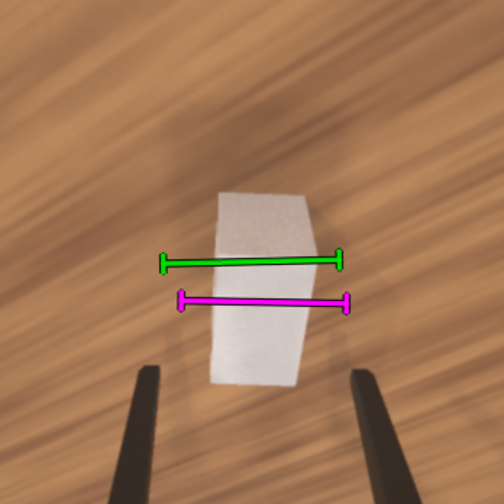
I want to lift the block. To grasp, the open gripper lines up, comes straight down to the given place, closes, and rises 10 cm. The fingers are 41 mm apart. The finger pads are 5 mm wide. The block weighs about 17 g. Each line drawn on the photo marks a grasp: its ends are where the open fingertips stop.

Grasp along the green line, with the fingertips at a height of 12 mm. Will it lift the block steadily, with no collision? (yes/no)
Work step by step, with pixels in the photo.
Open fingertips: (163, 263) and (339, 259)
Way in: clear.
The fingers overlap it by 11 mm from their tips.
Width at the pads: 20 mm
Once gripped, the pads press on it head-on.
Weight: about 17 g
Center of mass: (257, 290), 9 mm horizontally from the middle of where it's gripped
The pads can hold that.
Answer: yes
